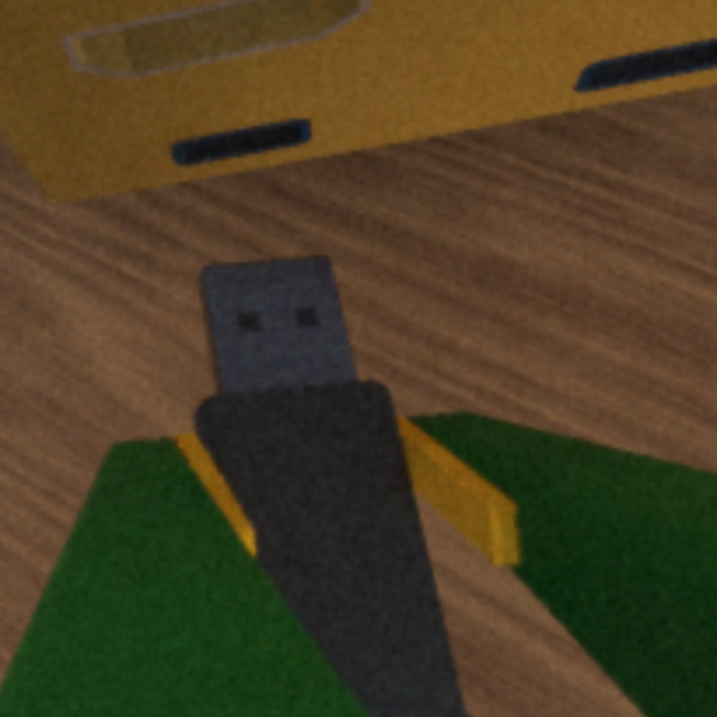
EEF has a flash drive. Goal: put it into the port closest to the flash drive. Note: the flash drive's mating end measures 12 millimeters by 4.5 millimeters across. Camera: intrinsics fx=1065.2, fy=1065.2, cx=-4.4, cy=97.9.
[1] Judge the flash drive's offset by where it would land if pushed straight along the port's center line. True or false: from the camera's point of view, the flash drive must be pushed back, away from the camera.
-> True
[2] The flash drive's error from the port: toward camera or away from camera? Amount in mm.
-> Toward camera, 8.7 mm.
